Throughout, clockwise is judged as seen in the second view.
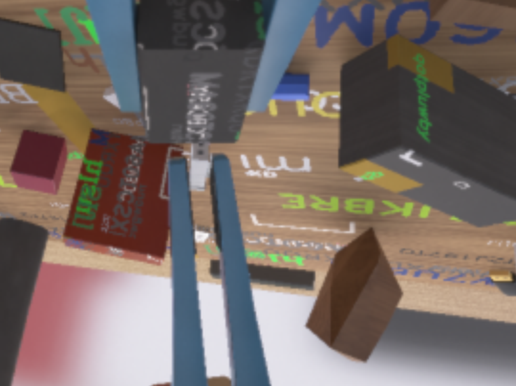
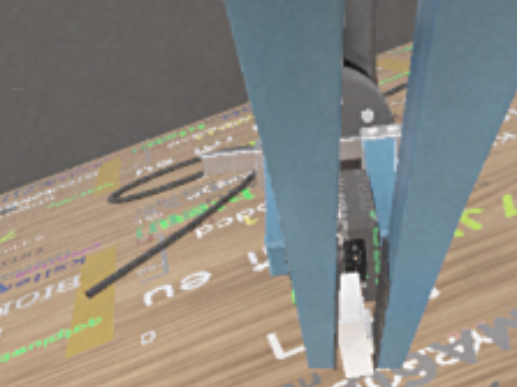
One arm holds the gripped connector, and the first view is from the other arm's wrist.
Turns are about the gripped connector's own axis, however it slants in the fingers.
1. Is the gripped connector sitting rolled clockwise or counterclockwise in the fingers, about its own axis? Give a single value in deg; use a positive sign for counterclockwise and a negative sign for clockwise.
11

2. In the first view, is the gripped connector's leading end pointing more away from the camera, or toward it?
Toward
